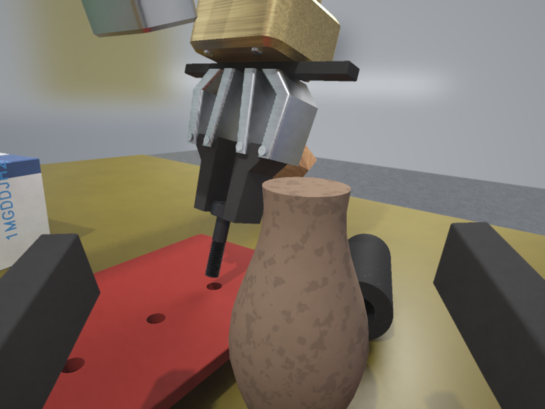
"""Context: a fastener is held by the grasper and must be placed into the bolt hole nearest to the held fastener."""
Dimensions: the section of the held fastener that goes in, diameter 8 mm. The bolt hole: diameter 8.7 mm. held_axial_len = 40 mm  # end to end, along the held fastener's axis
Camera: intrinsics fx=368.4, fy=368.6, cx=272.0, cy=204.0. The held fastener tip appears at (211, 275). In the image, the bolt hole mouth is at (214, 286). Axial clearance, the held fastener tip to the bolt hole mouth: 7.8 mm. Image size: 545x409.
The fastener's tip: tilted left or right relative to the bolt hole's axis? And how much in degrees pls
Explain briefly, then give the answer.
Tip at (211, 275)
30 mm back along its center line: (223, 222)
If it were straight, that would be at (210, 223)
The difference has a component of 12.3 px right
At about 1.91 px/mm, that's 12.3 / 1.91 = 6.4 mm
Its top leans asin(6.4 / 30) = 12° that way, so its tip points left
Answer: left, 12°

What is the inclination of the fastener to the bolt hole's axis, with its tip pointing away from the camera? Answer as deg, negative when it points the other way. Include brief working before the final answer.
If it were straight, the fastener would be seen about 63° from end-on
It's seen about 72° from end-on
Its top leans 72 - 63 = 9° farther from the camera, so its tip points closer to the camera
Answer: -9

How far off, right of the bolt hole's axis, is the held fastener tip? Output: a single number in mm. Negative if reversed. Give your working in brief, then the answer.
Tip at (211, 275), bolt hole at (214, 286)
Gap along the axis ≈ 7.8 mm
Pushed straight in, it lands at (211, 288)
Its miss has a component of 2.3 px left
Scale that way ≈ 1.83 px/mm
Offset = 2.3 / 1.83 = 1.3 mm
Answer: -1.3
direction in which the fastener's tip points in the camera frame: [-0.22, 0.97, 0.10]
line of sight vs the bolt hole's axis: 62°
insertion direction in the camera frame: [-0.03, 0.96, 0.27]
